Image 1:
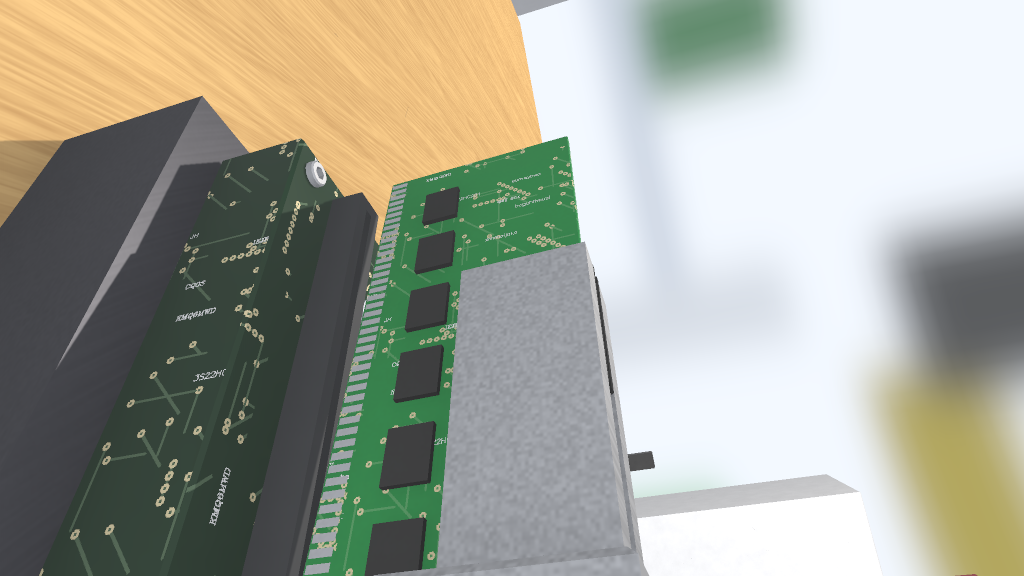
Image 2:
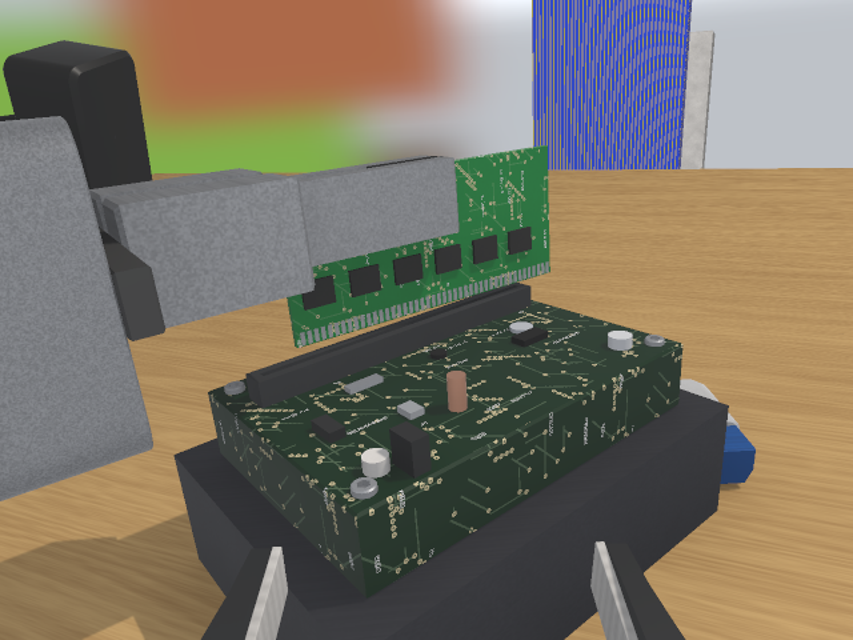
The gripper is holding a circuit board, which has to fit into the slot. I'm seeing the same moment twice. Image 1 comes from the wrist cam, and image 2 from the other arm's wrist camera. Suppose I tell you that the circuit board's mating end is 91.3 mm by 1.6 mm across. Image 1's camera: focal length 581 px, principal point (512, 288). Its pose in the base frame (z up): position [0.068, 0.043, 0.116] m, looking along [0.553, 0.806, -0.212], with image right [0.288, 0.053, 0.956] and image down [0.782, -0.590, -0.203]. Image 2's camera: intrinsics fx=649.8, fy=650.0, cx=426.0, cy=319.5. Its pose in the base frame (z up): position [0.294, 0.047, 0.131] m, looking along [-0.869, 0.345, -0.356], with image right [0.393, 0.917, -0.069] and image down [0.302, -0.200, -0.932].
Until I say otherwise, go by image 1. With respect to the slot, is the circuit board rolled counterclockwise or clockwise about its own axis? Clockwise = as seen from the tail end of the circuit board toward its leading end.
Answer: Clockwise

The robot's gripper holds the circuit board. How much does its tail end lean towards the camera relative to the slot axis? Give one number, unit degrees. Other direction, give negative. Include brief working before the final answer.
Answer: If it were straight, the circuit board would be seen about 62° from end-on
It's seen about 61° from end-on
Its tail end leans 62 - 61 = 1° towards the camera, so its leading end points away from the camera
Final answer: 1

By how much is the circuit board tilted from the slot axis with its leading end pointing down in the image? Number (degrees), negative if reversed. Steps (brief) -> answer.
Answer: Leading end at (357, 346)
10 mm back along its center line: (409, 334)
If it were straight, that would be at (409, 335)
The difference has a component of 0.7 px up in the image
At about 5.78 px/mm, that's 0.7 / 5.78 = 0.1 mm
Its tail end leans asin(0.1 / 10) = 1° that way, so its leading end points down in the image
Final answer: 1

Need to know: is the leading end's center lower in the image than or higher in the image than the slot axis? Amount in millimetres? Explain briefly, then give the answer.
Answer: Leading end at (357, 346), slot at (333, 407)
Gap along the axis ≈ 2.6 mm
Pushed straight in, it lands at (344, 348)
Its miss has a component of 55.8 px up in the image
Scale that way ≈ 5.86 px/mm
Offset = 55.8 / 5.86 = 9.5 mm
Final answer: Higher, 9.5 mm

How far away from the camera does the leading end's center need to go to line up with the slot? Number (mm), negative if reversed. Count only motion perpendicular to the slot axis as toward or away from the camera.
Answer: -6.7

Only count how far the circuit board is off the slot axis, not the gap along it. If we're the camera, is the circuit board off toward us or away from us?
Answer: away from us

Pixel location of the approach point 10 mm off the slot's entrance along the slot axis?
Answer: (388, 397)

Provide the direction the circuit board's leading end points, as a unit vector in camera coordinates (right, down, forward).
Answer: [-0.95, 0.22, 0.23]

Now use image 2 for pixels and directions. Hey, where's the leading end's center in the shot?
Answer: (437, 305)

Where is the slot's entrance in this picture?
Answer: (406, 324)

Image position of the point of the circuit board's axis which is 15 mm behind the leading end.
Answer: (433, 257)

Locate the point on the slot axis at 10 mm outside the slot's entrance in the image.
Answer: (403, 291)

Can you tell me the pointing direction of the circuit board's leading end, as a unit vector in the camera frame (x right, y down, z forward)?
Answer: [0.08, 0.94, 0.34]

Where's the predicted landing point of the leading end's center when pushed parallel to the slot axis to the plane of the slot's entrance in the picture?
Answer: (437, 313)

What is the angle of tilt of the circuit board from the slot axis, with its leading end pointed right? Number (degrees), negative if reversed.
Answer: 1

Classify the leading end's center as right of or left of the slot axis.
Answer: Right

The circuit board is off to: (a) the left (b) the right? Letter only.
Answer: b
